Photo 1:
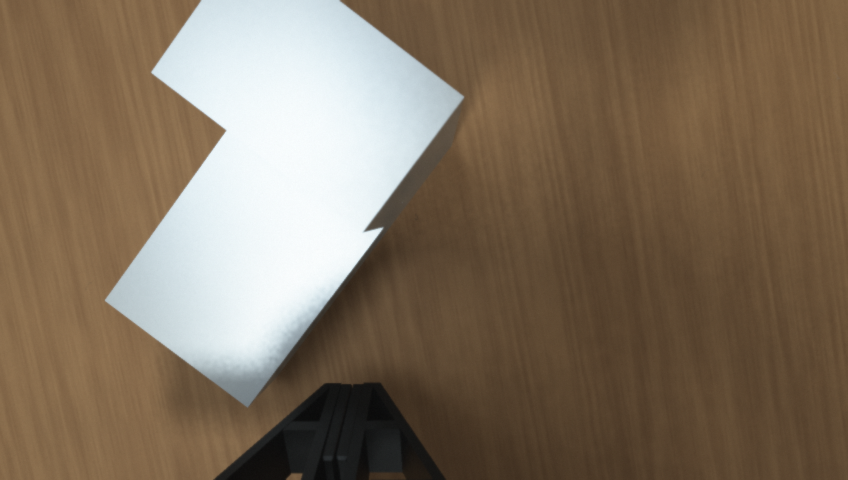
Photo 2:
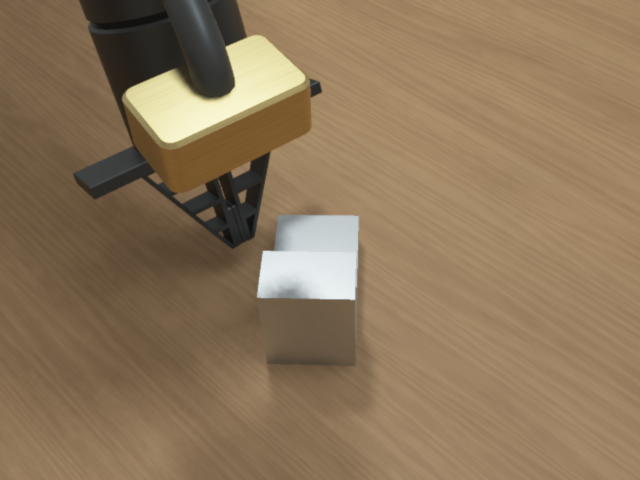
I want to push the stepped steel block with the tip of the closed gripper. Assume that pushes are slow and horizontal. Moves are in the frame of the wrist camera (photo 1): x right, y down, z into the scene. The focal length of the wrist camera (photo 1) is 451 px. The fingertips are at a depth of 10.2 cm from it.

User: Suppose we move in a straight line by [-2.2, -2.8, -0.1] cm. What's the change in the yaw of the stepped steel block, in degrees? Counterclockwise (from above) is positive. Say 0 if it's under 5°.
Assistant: -30

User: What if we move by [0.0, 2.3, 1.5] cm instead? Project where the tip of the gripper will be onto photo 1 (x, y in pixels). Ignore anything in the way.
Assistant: [363, 471]

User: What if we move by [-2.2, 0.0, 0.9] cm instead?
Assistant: [272, 388]

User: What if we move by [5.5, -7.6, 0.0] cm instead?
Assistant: [596, 65]

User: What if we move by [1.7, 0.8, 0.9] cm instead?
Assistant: [431, 422]
